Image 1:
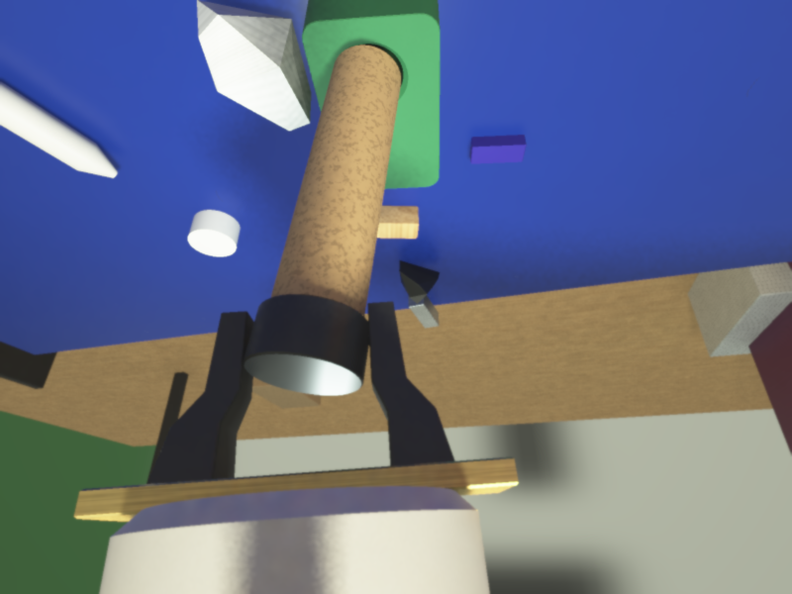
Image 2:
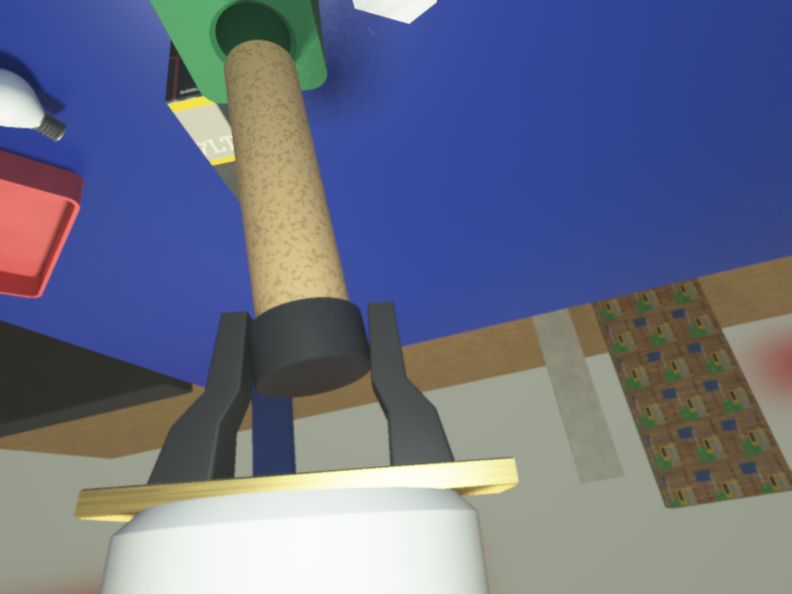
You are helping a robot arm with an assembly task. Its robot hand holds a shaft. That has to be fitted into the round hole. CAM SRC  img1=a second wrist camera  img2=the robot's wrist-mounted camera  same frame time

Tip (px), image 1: (367, 78)
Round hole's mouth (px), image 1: (370, 78)
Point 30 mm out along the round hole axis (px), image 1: (367, 127)
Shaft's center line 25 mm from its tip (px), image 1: (357, 121)
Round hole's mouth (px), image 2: (254, 42)
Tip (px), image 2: (261, 73)
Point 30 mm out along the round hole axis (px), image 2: (255, 97)
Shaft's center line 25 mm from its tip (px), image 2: (269, 119)
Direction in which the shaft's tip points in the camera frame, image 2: [-0.24, -0.87, 0.43]
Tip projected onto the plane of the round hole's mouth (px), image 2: (260, 57)
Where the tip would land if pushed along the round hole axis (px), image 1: (367, 63)
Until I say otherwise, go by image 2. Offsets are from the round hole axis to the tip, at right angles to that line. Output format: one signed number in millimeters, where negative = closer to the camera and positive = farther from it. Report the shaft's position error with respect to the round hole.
6.3
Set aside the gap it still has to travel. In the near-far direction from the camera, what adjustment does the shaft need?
Move it nearer the camera.
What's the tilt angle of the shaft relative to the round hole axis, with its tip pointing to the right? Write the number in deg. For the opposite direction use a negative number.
-5
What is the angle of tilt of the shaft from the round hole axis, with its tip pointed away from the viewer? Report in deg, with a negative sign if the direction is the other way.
2
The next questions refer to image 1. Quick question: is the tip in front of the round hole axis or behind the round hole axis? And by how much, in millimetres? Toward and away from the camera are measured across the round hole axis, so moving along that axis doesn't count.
In front, 6.6 mm
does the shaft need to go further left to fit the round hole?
no
